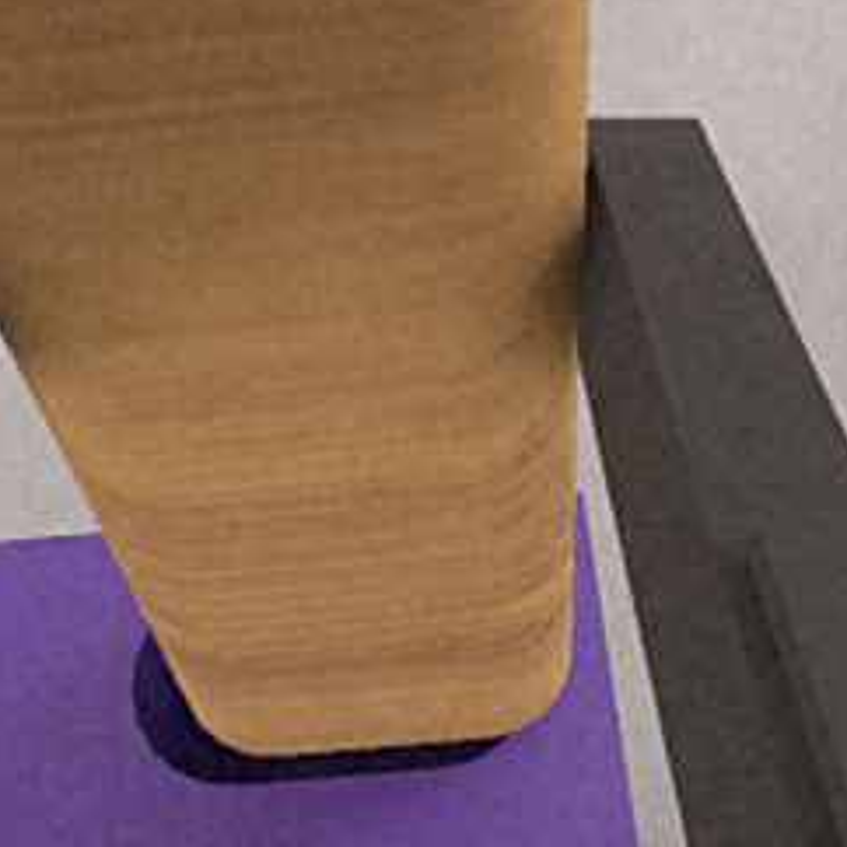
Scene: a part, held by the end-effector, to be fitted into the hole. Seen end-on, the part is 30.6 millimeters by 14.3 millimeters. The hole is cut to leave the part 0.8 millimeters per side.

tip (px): (375, 651)
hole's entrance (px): (330, 674)
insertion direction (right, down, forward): [0.04, 0.54, 0.84]
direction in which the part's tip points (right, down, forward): [0.11, 0.55, 0.83]
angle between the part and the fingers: 48°
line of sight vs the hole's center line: 15°
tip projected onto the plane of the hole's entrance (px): (375, 669)

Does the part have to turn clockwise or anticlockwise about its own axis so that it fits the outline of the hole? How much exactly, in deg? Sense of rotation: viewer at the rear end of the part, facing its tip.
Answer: anticlockwise, 1°

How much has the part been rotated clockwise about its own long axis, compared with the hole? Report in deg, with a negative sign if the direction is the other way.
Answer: 1

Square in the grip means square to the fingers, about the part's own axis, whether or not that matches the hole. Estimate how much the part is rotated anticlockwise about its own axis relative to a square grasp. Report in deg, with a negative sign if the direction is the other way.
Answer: 4

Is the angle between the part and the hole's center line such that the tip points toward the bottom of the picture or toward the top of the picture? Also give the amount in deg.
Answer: down, 1°

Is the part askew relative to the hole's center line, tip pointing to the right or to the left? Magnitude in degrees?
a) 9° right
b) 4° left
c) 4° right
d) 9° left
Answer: c

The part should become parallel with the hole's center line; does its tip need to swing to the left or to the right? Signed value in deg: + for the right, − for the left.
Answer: -4
